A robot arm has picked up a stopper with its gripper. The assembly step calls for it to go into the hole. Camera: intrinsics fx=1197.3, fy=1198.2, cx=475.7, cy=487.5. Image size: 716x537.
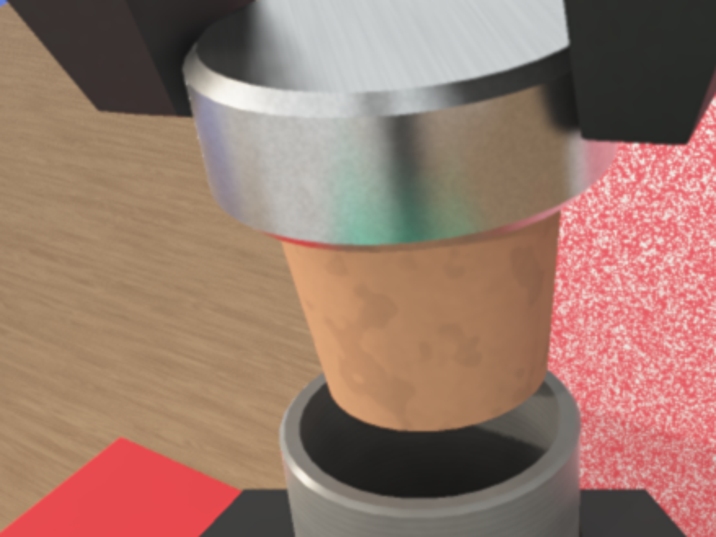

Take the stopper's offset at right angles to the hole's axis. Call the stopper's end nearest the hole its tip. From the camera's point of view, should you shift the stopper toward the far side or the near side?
The near side
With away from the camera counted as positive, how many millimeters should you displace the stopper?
-1.6 mm
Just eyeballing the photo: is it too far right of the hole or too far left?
It's too far right.
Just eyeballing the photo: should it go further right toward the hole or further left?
It should go further left.
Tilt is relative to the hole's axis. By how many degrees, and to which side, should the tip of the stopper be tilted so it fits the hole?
2.5° to the left
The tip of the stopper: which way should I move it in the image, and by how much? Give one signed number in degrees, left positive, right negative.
2.5°
